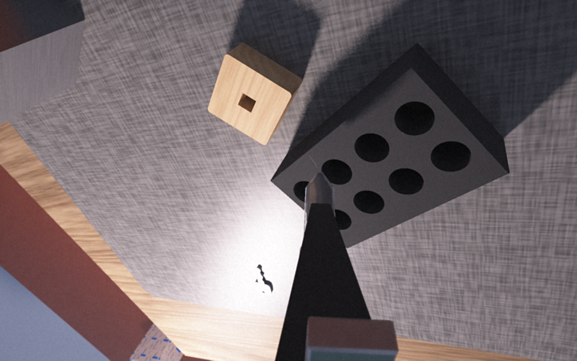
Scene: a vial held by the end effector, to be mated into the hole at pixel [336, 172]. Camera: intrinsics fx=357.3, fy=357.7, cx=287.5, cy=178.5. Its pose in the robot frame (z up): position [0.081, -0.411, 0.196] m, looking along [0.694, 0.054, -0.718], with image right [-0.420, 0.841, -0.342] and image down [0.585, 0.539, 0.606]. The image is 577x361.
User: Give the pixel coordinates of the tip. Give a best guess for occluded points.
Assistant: (319, 173)

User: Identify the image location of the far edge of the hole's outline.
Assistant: (331, 183)

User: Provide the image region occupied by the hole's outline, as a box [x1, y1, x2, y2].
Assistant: [321, 159, 352, 184]

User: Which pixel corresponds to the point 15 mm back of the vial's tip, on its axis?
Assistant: (319, 192)

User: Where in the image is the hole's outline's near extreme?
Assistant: (341, 160)

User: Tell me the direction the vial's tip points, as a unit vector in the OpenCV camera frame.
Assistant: [0.07, -0.66, 0.75]

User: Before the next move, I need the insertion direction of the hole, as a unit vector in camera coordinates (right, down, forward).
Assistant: [0.34, -0.61, 0.72]

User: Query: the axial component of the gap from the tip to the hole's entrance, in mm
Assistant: 14.5

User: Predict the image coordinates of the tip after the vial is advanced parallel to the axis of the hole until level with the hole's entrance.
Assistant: (326, 158)

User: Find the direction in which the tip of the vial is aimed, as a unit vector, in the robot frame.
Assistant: [0.11, -0.25, -0.96]

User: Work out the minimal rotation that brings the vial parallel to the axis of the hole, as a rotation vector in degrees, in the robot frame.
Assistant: [15, 6, 0]

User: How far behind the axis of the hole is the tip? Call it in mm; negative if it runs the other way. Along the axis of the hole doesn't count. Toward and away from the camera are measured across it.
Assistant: -6.3

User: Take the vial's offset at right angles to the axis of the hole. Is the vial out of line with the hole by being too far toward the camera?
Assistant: Yes
